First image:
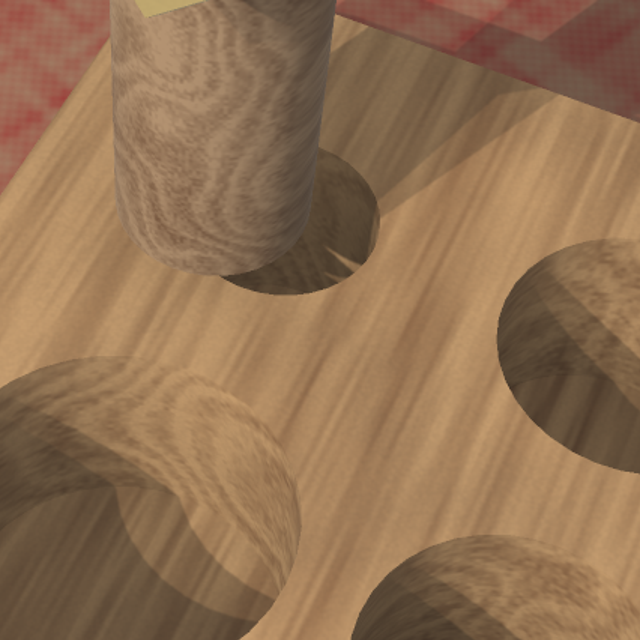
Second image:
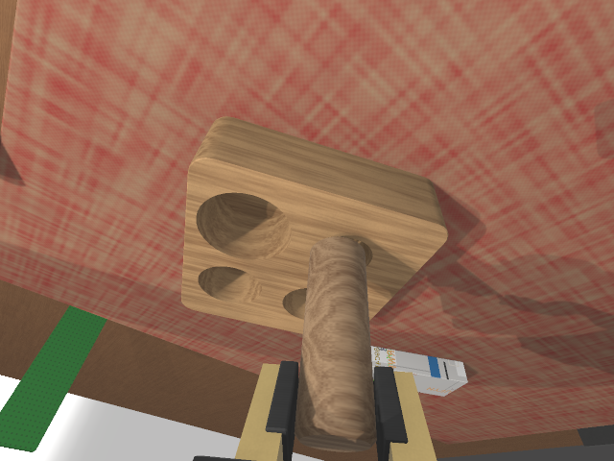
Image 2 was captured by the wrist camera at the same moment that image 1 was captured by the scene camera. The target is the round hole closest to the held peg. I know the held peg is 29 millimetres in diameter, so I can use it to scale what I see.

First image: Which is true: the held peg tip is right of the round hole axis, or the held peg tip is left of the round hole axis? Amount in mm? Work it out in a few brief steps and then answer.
Tip at [212, 206], round hole at [281, 215]
Gap along the axis ≈ 5.9 mm
Pushed straight in, it lands at [211, 232]
Its miss has a component of 67.9 px left
Scale that way ≈ 6.54 px/mm
Offset = 67.9 / 6.54 = 10.4 mm
Final answer: Left, 10.4 mm
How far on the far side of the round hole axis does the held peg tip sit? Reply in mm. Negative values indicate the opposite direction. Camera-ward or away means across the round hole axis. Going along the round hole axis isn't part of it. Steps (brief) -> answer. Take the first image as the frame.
The first image: tip at [212, 206], round hole at [281, 215]
The second image: tip at [337, 252], round hole at [345, 256]
Let g be the gap along the axis, d the offset away from the first image's camera, and s the offset to the right in the first image
s ≈ -10.4 mm
In the first image it looks 0.2 mm out along the axis: 0.65 g + 0.76 d + 0.02 s = 0.2
In the second image it looks -4.1 mm across the axis (right is positive): 1.0 d - 0.03 s = -4.1
Solving: g = 5.8 mm, d = -4.4 mm
Final answer: -4.4
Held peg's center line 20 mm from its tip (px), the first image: [217, 111]
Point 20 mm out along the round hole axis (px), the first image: [290, 123]
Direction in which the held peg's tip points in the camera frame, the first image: [-0.05, 0.49, 0.87]
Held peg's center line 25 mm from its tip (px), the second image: [336, 292]
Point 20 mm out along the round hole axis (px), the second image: [345, 286]
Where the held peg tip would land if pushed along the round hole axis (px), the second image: [337, 244]
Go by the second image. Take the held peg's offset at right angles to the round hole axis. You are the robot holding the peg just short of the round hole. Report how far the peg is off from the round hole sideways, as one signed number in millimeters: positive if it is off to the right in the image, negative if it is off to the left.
-4.2 mm
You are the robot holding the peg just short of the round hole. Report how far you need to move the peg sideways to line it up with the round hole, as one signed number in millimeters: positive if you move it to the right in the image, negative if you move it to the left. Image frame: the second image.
+4.2 mm
